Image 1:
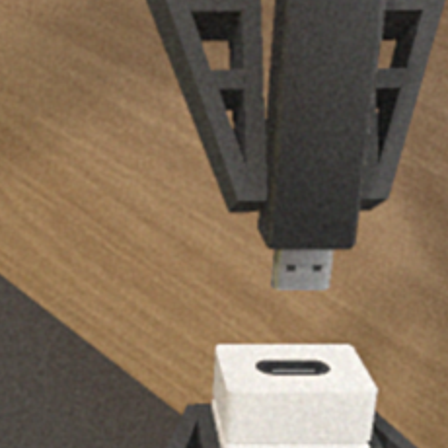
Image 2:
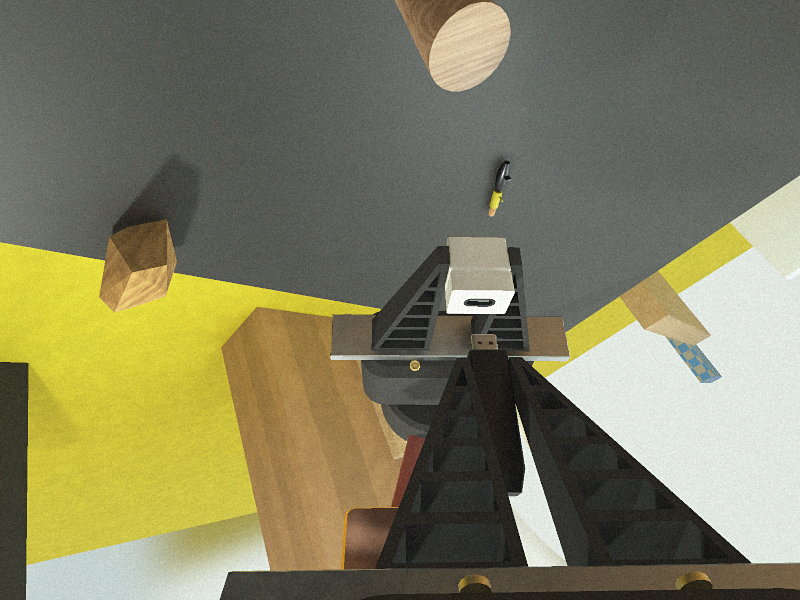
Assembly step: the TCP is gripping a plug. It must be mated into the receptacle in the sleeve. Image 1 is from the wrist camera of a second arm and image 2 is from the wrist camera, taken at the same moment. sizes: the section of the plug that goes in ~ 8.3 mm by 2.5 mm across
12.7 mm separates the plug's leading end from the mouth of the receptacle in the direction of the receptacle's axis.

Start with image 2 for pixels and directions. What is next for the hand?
It's lined up and straight, so push it straight in.

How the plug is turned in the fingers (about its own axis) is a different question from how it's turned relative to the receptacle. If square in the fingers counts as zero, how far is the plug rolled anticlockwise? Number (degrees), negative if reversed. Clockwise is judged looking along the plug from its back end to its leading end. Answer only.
-2

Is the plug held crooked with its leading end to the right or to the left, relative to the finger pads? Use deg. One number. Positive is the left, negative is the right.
0
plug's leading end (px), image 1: (299, 287)
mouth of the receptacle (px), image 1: (292, 367)
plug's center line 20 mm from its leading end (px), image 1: (314, 147)
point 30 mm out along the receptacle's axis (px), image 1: (312, 167)
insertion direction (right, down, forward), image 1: [0.00, 0.91, 0.40]
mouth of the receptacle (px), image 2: (479, 302)
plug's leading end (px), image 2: (483, 335)
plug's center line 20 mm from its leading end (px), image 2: (490, 393)
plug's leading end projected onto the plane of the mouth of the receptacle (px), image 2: (479, 302)
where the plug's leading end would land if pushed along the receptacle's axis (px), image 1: (292, 367)
